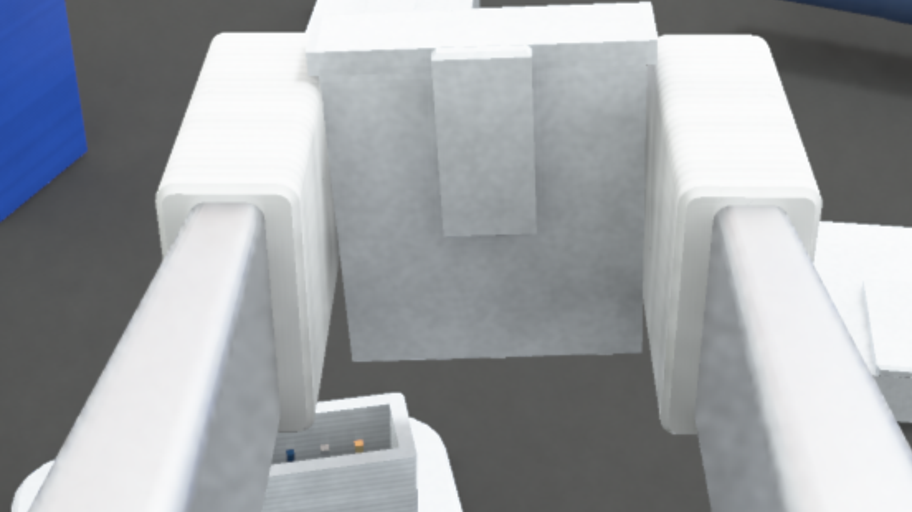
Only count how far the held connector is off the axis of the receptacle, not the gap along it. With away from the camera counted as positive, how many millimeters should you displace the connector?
-0.7 mm
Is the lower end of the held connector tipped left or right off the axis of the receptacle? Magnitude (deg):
3 deg right
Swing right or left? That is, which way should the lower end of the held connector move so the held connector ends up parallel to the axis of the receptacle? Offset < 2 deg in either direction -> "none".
left
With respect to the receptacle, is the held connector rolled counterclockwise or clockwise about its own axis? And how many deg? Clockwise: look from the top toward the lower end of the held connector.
12 deg clockwise
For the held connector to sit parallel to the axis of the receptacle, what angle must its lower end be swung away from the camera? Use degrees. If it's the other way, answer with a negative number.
-1
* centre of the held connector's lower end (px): (497, 338)
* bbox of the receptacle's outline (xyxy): [109, 403, 399, 486]
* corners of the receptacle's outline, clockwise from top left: (109, 439), (389, 403), (399, 447), (109, 486)
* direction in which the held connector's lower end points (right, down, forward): [0.04, 0.84, 0.54]
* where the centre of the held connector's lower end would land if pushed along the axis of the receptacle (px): (495, 424)
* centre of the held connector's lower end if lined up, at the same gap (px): (246, 356)
